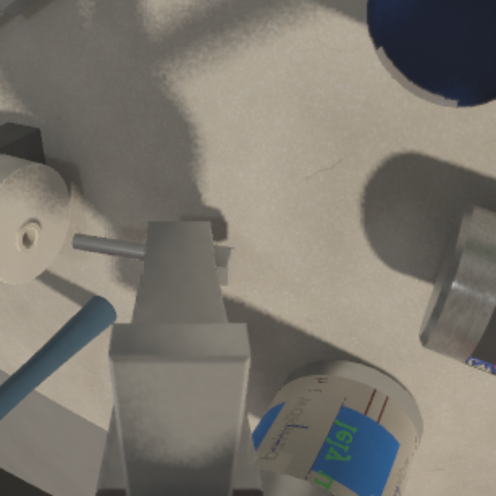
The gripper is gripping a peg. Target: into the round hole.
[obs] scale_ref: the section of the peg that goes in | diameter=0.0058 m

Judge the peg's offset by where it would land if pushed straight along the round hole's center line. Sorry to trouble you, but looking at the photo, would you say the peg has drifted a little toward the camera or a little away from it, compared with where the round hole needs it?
away
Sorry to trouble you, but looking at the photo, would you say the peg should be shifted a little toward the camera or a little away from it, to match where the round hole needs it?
toward
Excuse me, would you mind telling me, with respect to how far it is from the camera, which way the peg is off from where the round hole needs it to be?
Too far from the camera
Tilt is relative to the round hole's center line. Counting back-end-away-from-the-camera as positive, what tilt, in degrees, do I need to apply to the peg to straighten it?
-10 degrees
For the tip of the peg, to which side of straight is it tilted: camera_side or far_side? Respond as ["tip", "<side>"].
["tip", "camera_side"]
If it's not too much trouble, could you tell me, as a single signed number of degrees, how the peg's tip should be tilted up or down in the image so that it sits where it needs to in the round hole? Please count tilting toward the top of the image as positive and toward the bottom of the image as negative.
+10°
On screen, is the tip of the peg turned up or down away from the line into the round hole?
down
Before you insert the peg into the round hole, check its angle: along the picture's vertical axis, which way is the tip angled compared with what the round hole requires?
Down
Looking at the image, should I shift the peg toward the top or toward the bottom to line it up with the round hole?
Shift it toward the bottom of the image.
